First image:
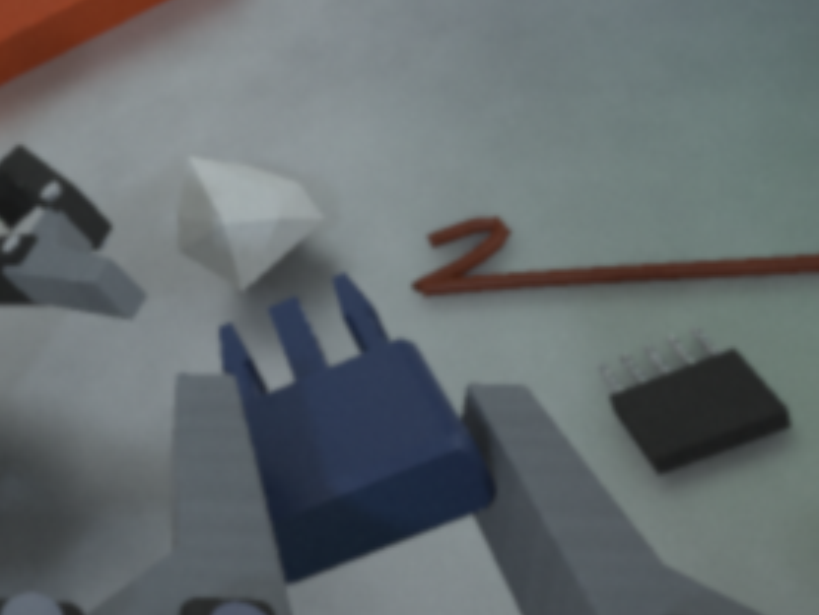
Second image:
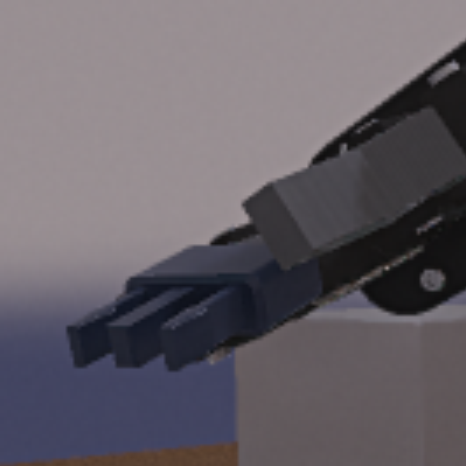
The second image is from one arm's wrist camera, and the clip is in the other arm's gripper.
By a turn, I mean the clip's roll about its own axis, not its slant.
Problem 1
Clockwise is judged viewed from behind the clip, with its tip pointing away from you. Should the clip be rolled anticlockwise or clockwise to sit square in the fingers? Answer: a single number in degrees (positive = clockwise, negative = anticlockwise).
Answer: 28
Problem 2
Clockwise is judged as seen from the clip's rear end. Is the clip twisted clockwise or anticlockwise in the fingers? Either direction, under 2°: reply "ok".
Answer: anticlockwise
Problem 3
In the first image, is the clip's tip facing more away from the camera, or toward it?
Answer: away
